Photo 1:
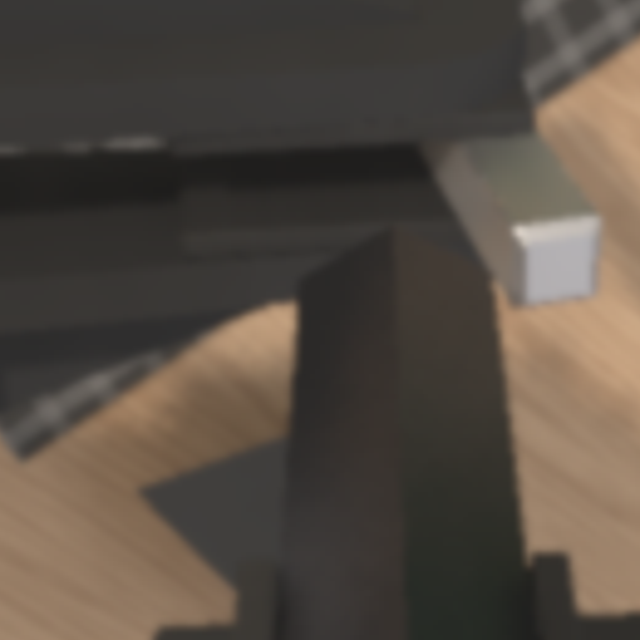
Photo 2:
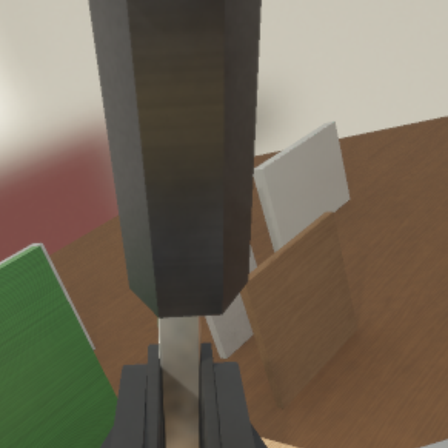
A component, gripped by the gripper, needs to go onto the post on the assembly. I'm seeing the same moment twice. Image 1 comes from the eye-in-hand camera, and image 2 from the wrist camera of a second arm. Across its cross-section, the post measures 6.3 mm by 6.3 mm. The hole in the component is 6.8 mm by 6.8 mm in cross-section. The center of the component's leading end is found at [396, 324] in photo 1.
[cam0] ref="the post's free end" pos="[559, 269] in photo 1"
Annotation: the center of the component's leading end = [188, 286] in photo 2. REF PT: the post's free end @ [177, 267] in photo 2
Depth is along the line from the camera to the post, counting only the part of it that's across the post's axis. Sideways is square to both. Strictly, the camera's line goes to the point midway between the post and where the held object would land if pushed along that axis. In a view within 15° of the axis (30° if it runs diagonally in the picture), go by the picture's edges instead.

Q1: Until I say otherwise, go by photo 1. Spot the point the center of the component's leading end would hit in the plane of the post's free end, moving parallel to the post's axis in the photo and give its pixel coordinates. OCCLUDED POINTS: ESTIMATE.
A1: [391, 311]
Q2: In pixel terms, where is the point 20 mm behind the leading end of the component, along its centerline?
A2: [401, 496]
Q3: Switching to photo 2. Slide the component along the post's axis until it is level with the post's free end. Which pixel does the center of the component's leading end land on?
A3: [189, 299]
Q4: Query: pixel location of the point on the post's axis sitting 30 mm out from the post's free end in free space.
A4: [171, 18]
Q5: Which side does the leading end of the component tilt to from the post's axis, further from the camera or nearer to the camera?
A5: further
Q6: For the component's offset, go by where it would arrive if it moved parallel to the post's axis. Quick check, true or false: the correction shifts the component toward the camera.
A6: False
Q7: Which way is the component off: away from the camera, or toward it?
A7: toward
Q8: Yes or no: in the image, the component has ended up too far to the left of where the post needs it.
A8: No
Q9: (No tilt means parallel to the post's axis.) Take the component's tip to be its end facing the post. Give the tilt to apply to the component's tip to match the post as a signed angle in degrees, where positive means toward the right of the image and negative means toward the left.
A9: -2°
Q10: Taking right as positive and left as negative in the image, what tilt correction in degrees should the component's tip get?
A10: -2°
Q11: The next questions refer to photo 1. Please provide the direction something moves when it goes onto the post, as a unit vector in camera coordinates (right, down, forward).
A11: [-0.23, -0.65, 0.72]
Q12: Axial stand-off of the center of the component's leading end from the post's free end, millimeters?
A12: 2 mm
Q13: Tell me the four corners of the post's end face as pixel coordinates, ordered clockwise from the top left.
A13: [523, 239], [598, 228], [593, 297], [521, 308]
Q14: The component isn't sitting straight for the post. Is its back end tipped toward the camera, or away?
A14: Toward
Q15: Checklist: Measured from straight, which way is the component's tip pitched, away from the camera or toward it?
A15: The tip is pitched 7° away from the camera.
